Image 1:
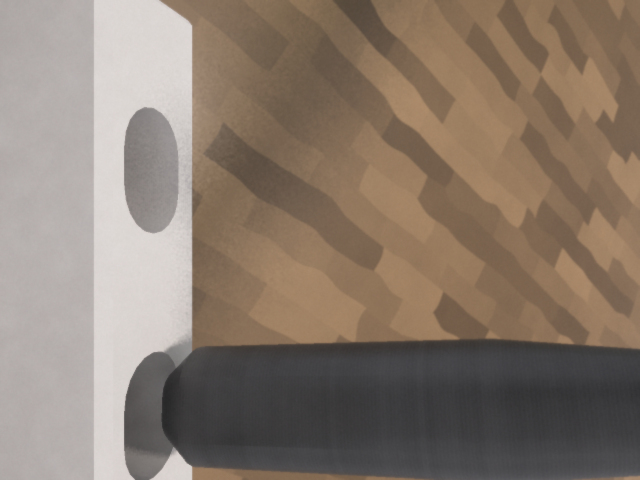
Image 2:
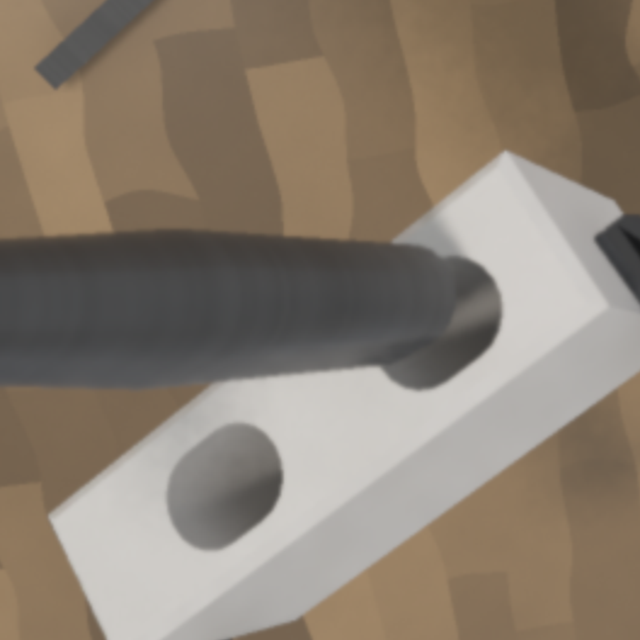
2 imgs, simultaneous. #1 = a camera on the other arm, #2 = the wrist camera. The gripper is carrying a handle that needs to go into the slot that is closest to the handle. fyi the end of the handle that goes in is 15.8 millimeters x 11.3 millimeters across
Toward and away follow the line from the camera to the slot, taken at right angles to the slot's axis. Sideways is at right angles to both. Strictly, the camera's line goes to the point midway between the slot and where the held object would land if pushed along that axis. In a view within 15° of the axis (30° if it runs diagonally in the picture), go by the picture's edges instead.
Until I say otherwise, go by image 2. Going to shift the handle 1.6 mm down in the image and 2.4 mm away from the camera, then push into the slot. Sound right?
Not yet. That move goes the wrong way. Tilt the handle's tail end 5° up in the image and 3° toward the camera, pivoting on its leading end. Roll it 11° counterclockwise, as seen from its tail end. Move the handle 1.6 mm down in the image and 2.4 mm toward the camera. Then slide it straight in.
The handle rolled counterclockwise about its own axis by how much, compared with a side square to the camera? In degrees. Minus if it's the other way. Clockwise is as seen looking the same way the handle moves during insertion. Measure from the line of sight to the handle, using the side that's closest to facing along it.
24
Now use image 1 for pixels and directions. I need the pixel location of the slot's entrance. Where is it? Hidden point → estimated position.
(153, 414)
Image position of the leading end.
(176, 404)
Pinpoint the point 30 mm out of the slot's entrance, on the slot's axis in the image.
(371, 439)
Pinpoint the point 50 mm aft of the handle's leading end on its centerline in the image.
(565, 409)
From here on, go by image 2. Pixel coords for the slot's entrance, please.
(436, 323)
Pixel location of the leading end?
(411, 305)
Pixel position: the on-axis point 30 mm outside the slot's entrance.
(294, 304)
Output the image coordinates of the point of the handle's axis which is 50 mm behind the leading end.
(90, 310)
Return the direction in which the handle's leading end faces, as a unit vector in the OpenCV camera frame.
[0.43, 0.03, 0.90]
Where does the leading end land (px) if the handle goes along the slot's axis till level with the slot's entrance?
(418, 306)
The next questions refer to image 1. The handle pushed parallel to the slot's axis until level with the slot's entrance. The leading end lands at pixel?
(165, 403)
